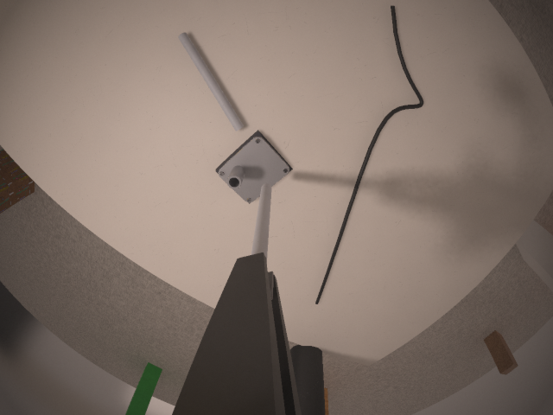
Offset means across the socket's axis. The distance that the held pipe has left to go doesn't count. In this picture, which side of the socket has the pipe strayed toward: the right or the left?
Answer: It has strayed toward the right.

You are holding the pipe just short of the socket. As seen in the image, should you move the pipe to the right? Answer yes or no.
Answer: No

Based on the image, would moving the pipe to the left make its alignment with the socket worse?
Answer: No
